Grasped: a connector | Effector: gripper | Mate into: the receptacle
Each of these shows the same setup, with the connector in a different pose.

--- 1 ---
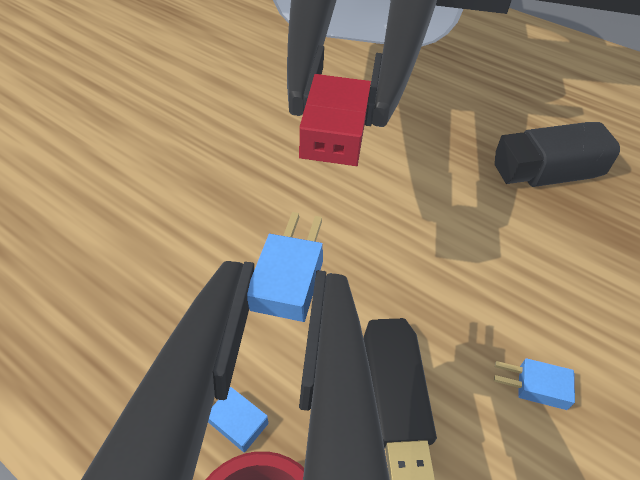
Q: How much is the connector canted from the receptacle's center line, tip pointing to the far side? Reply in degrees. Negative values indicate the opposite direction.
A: -0.8

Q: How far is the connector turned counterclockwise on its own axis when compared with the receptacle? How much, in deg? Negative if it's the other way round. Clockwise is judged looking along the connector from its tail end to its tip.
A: 3.6

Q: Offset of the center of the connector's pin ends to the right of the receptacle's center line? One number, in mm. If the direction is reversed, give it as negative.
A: -1.4
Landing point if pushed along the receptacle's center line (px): (327, 129)
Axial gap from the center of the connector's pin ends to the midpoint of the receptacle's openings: 29.4 mm

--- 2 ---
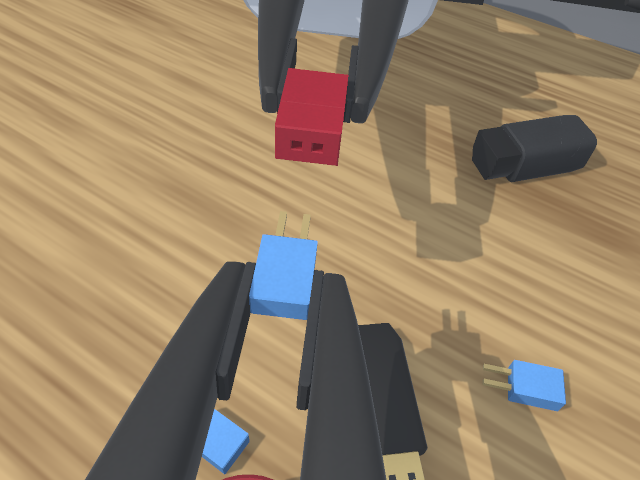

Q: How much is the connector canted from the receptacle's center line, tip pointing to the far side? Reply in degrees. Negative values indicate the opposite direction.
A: 0.0

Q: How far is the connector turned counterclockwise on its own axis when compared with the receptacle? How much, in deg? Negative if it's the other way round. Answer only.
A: 0.0

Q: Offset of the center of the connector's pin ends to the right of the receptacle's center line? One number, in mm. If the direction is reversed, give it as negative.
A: 0.0
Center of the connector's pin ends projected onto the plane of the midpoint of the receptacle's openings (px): (307, 147)
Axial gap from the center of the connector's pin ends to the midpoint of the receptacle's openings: 22.1 mm

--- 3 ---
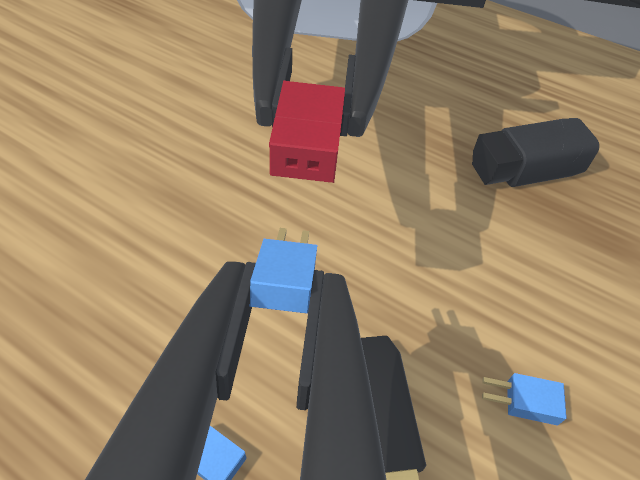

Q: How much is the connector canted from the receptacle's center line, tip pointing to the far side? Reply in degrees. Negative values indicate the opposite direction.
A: 20.3

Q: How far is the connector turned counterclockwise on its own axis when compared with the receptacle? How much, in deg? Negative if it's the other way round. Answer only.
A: 0.0

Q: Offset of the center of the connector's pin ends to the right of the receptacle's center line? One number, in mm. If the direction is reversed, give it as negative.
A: 0.7
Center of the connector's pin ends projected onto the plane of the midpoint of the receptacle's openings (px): (303, 178)
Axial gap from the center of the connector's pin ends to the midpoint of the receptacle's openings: 16.8 mm

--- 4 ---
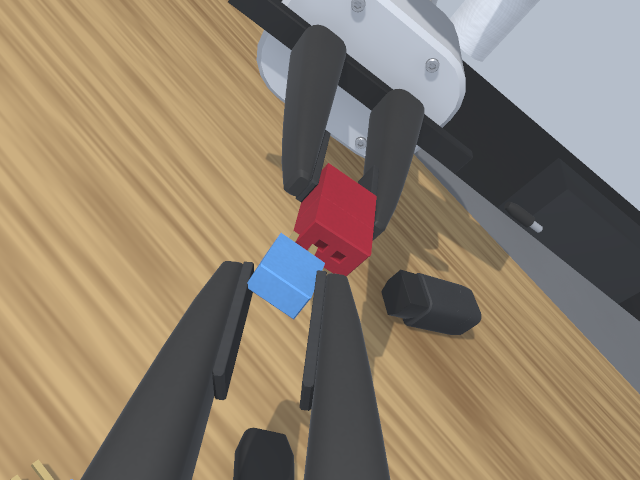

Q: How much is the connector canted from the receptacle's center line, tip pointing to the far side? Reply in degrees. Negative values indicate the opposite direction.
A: 16.1

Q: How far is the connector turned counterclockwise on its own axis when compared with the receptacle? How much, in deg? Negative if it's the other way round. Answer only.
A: 4.6

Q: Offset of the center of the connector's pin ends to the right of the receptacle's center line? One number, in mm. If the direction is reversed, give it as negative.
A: -6.2
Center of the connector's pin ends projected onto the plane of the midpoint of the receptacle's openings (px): (305, 236)
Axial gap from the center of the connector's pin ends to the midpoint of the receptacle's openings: 1.8 mm
